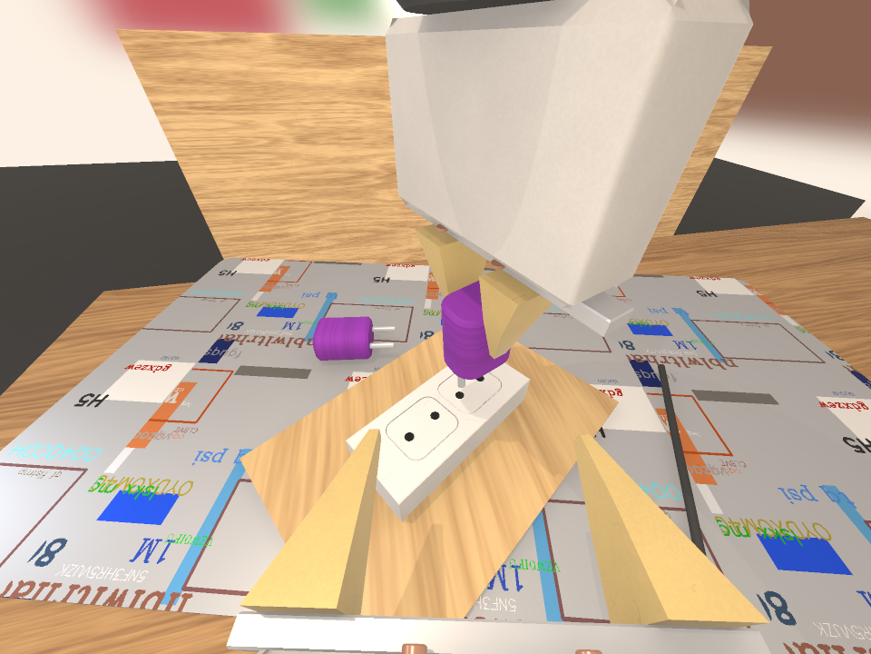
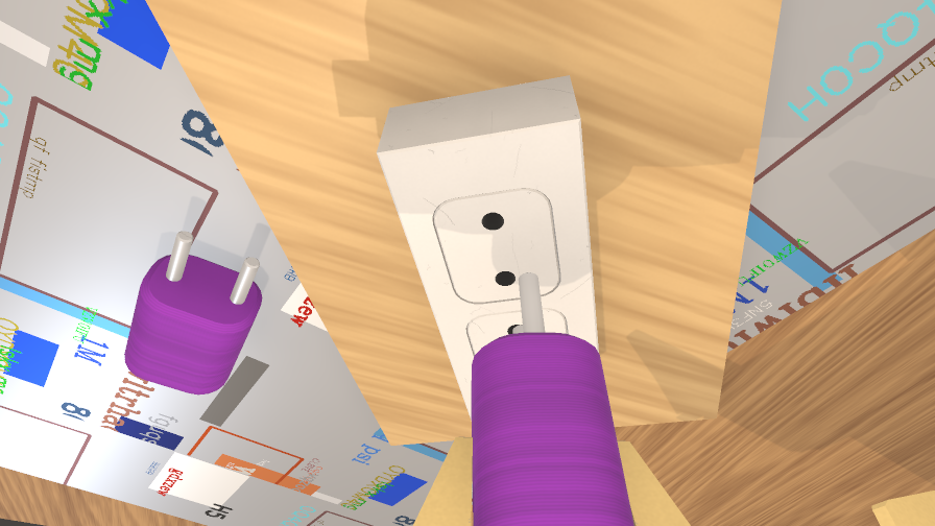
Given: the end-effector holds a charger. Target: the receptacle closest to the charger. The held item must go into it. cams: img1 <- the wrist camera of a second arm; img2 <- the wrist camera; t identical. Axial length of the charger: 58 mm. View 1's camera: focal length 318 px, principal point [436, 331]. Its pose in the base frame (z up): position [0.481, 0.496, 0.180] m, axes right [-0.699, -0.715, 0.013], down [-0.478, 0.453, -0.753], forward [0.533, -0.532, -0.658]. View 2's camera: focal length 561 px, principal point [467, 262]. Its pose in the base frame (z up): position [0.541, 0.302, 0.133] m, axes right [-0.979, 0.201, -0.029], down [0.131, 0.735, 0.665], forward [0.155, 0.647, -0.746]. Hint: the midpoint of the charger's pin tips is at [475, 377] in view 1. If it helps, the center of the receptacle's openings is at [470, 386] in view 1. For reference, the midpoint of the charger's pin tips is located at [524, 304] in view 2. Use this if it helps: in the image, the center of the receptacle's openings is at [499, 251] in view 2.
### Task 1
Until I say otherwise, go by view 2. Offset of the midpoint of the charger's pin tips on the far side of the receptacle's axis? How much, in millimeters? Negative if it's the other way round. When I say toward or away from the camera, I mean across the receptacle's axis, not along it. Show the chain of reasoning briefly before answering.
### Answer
View 2: leading end at [524, 304], receptacle at [499, 251]
View 1: leading end at [475, 377], receptacle at [470, 386]
Let g be the gap along the axis, d the offset away from view 2's camera, and s the offset to the right in view 2
s ≈ 5.5 mm
In view 2 it looks 12.4 mm out along the axis: 0.65 g + 0.76 d - 0.02 s = 12.4
In view 1 it looks 5.5 mm out along the axis: 0.64 g - 0.57 d - 0.52 s = 5.5
Solving: g = 15.7 mm, d = 3.0 mm
So: 3.0

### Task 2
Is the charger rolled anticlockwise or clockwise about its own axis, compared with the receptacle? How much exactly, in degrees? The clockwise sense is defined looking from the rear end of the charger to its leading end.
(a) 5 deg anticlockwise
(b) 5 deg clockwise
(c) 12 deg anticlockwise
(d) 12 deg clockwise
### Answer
d

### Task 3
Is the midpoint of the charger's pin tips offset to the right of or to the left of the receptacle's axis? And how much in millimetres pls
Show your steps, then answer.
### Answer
Leading end at [524, 304], receptacle at [499, 251]
Gap along the axis ≈ 15.8 mm
Pushed straight in, it lands at [521, 259]
Its miss has a component of 22.0 px to the right
Scale that way ≈ 4.0 px/mm
Offset = 22.0 / 4.0 = 5.5 mm
So: 5.5 mm right

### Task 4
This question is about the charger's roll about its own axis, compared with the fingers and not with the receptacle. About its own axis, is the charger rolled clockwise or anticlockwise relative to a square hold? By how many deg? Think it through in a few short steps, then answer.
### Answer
Across its leading end, its midline runs from [515, 304] to [533, 304]
Square in the fingers, that would run from [515, 304] to [533, 304]
So it's rolled about 0°
So: 0 deg

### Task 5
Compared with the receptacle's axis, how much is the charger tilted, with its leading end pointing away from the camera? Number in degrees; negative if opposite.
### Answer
-6

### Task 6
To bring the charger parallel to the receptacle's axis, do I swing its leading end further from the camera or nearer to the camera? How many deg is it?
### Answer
6 deg further
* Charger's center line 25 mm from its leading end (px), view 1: [476, 348]
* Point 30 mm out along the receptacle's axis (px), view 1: [474, 351]
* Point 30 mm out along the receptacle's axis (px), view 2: [501, 344]
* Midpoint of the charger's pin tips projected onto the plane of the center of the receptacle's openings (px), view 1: [472, 394]
